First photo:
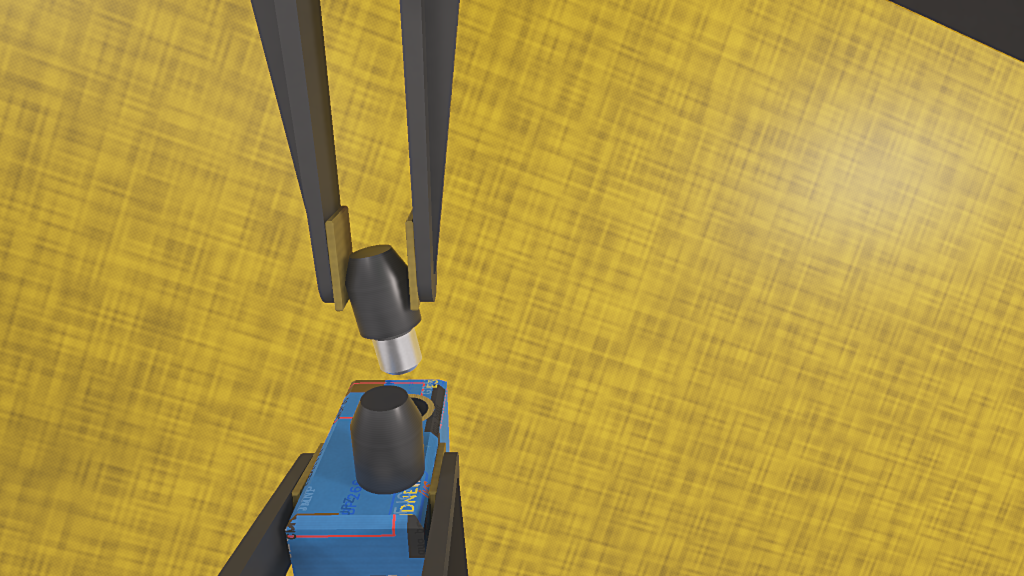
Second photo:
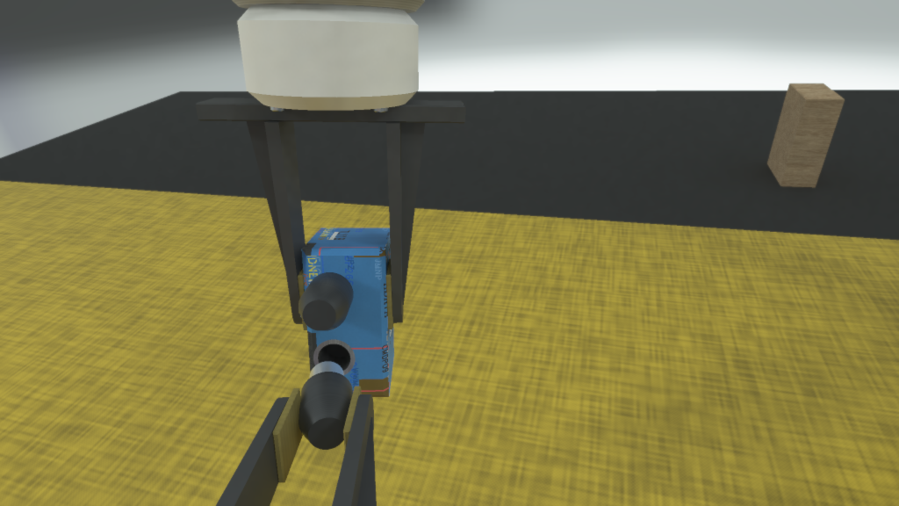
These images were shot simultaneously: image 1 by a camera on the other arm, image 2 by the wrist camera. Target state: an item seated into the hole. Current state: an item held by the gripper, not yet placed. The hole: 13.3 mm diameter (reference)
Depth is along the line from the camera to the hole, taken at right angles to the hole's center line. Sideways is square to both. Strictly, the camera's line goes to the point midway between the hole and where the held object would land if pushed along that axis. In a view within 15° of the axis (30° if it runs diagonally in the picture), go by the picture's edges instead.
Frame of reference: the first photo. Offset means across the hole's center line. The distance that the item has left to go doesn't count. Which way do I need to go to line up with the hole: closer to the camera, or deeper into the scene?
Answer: Deeper into the scene.

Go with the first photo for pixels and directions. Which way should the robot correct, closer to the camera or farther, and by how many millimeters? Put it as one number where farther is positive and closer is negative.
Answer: +1.7 mm

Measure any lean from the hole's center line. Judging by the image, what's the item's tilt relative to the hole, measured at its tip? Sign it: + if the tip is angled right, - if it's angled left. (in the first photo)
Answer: 10°

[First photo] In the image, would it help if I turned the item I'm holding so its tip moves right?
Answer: No

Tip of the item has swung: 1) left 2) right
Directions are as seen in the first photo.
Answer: 2

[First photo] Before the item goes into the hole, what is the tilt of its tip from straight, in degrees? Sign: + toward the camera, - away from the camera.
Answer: +4°
